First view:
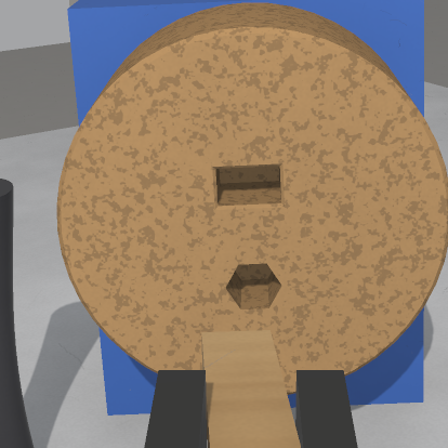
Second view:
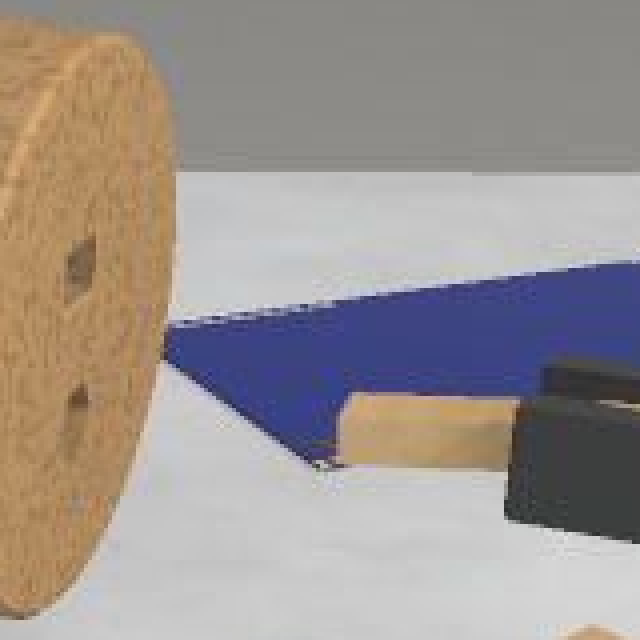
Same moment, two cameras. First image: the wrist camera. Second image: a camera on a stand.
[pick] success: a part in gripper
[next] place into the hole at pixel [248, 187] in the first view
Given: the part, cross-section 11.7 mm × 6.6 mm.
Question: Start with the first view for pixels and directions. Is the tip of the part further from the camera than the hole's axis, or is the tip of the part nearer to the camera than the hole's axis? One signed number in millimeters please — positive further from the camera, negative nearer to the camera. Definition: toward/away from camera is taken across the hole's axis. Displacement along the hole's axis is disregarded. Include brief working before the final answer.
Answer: The first view: tip at [236, 349], hole at [248, 187]
The second view: tip at [345, 428], hole at [83, 272]
Let g be the gap along the axis, d the offset away from the first view's camera, and s the offset to the right in the first view
s ≈ -1.7 mm
In the first view it looks 27.8 mm out along the axis: 0.33 g + 0.94 d + 0.01 s = 27.8
In the second view it looks 39.1 mm out along the axis: 0.95 g + 0.09 d + 0.3 s = 39.1
Solving: g = 40.2 mm, d = 15.5 mm
So: 15.5
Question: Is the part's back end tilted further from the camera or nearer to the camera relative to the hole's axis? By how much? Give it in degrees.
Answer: nearer, 6 degrees
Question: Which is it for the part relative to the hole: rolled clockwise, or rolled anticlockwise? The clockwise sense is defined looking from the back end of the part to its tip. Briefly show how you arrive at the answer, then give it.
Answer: Across its tip, its midline runs from [202, 350] to [270, 348]
Matched to the hole, that would run from [202, 352] to [270, 346]
So it's rolled about 3° clockwise
So: clockwise
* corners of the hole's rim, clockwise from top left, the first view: [215, 169], [279, 166], [281, 204], [217, 207]
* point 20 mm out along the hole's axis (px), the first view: [248, 222]
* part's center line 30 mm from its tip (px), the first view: [249, 434]
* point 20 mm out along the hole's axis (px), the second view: [218, 294]
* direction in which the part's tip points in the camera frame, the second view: [-0.99, -0.03, 0.15]
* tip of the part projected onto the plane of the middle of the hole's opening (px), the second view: [70, 381]
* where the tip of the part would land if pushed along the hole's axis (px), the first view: [239, 255]
